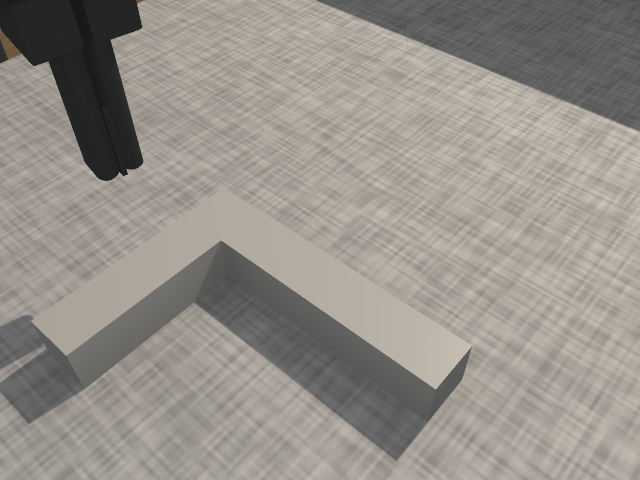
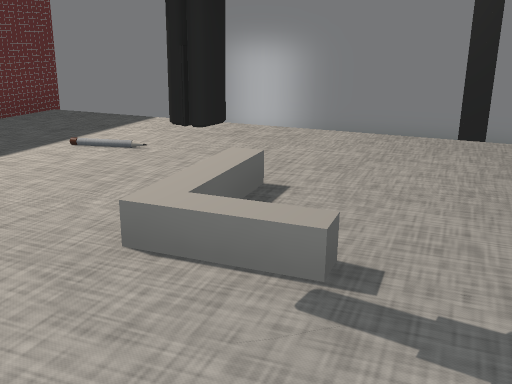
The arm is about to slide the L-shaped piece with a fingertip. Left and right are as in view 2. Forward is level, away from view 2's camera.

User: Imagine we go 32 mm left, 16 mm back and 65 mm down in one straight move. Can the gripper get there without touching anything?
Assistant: Yes
